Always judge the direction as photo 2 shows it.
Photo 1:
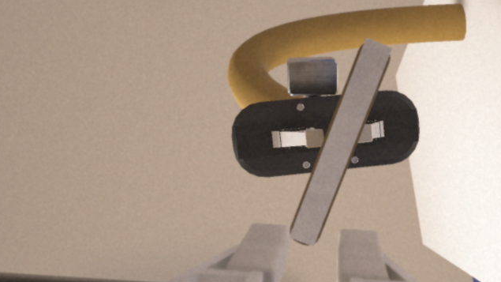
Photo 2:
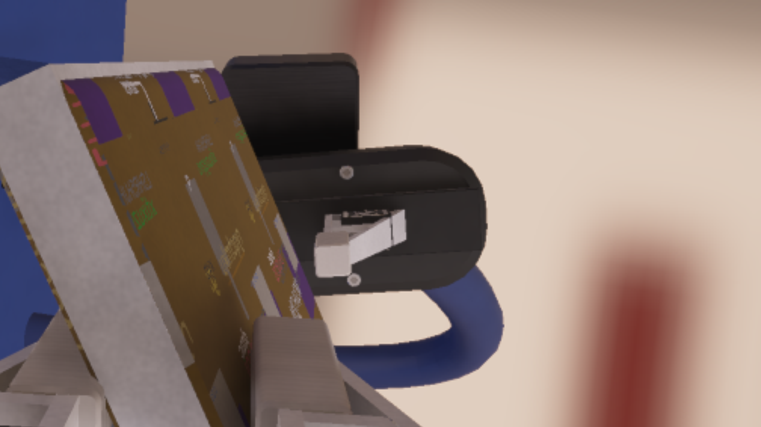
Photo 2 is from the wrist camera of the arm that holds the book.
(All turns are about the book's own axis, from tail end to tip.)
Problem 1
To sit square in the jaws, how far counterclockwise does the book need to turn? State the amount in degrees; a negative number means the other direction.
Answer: -26.6

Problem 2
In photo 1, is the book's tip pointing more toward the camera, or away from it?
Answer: Toward

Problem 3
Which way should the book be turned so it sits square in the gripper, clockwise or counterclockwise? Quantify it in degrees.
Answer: 26.6° clockwise
